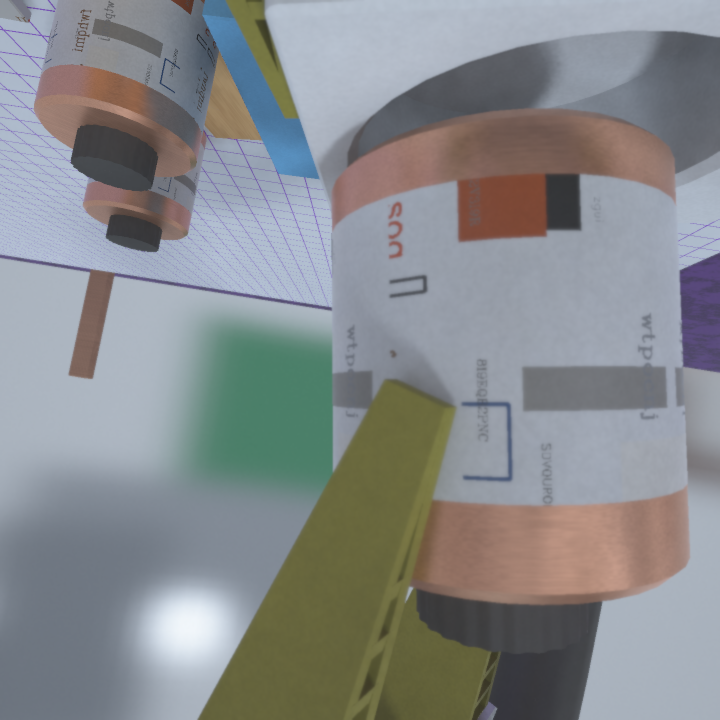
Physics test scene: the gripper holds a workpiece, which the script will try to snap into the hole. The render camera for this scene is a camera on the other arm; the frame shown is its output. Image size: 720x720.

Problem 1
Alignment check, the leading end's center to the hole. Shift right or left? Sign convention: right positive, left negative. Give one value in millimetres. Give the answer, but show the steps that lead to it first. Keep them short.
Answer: Leading end at (490, 186), hole at (541, 161)
Gap along the axis ≈ 4.5 mm
Pushed straight in, it lands at (489, 161)
Its miss has a component of 51.8 px left
Scale that way ≈ 5.81 px/mm
Offset = 51.8 / 5.81 = 8.9 mm
Answer: 8.9

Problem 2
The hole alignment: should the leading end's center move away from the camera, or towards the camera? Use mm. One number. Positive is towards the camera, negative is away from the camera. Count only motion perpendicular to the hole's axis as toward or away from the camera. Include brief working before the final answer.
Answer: Leading end at (490, 186), hole at (541, 161)
Gap along the axis ≈ 4.5 mm
Pushed straight in, it lands at (489, 161)
Its miss has a component of 6.6 px towards the camera
Scale that way ≈ 2.25 px/mm
Offset = 6.6 / 2.25 = 2.9 mm
Answer: -2.9

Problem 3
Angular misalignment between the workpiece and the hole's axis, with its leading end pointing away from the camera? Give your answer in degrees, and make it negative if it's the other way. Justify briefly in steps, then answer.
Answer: If it were straight, the workpiece would be seen about 70° from end-on
It's seen about 70° from end-on
Its tail end leans 70 - 70 = 0°
Answer: 0

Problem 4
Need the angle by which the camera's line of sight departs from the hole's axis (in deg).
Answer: 68 deg
